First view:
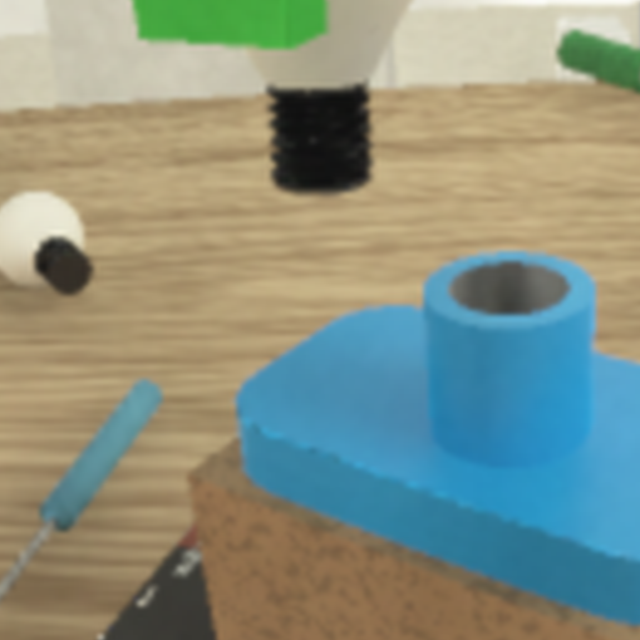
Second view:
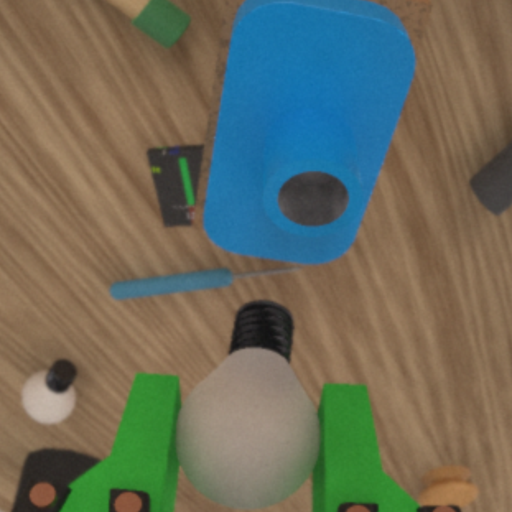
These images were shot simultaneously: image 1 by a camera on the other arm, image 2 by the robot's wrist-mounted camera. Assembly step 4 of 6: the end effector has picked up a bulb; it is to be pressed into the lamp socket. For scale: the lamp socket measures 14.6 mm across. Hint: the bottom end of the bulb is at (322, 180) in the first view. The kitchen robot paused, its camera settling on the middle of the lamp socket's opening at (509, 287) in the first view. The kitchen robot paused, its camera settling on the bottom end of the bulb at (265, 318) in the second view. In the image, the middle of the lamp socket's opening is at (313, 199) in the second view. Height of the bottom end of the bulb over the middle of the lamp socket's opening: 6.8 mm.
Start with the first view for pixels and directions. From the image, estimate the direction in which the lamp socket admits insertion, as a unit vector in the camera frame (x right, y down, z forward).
[0.05, 0.92, 0.39]
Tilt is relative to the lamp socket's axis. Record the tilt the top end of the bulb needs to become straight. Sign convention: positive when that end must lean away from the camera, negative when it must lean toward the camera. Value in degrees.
-4.1°
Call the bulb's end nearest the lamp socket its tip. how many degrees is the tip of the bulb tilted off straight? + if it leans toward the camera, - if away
+4.1°
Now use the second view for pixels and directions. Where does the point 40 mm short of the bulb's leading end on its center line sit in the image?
(241, 475)
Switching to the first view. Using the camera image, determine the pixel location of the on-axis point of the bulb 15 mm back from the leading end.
(317, 70)
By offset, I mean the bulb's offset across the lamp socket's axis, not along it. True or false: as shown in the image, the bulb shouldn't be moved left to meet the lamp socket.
True
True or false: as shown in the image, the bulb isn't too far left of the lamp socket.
False
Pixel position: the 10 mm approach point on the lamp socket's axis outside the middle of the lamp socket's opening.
(507, 210)
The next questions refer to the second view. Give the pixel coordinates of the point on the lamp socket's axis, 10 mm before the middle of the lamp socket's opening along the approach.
(314, 232)
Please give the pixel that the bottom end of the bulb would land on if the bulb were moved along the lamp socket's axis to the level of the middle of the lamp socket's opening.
(265, 296)
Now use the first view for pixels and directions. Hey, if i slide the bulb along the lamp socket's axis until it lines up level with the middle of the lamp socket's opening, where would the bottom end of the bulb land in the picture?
(326, 227)
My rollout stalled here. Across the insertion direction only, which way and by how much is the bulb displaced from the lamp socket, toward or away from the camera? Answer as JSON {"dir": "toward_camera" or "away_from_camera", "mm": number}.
{"dir": "away_from_camera", "mm": 21}
